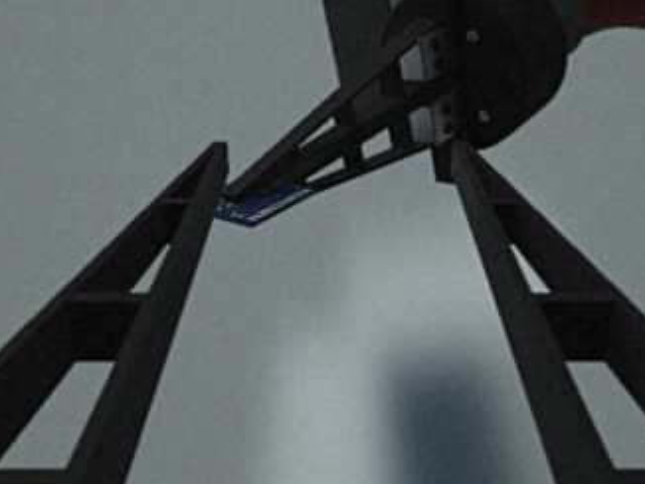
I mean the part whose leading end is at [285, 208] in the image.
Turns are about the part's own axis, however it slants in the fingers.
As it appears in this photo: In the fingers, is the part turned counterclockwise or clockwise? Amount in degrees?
Clockwise, 5°
